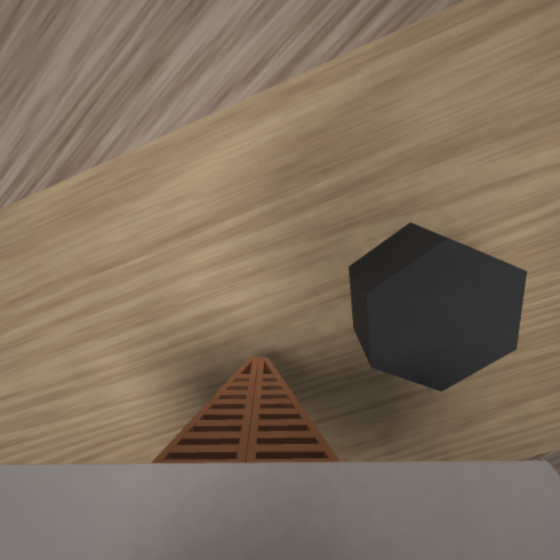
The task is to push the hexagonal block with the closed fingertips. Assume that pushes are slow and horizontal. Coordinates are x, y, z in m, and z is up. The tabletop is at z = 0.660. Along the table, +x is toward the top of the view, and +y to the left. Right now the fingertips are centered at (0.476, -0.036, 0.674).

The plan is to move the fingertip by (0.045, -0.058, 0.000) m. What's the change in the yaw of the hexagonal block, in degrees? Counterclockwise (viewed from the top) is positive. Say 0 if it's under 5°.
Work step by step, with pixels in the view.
The push goes from (259, 368) to (410, 268).
In the view, it goes mostly right.
The center of mass is at (425, 304).
The push's line passes above the center of mass.
Pushing right, above the center of mass, turns it clockwise.
Answer: -27

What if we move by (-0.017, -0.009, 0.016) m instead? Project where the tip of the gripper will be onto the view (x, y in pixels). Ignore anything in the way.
(280, 431)

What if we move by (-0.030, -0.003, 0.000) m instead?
(266, 422)
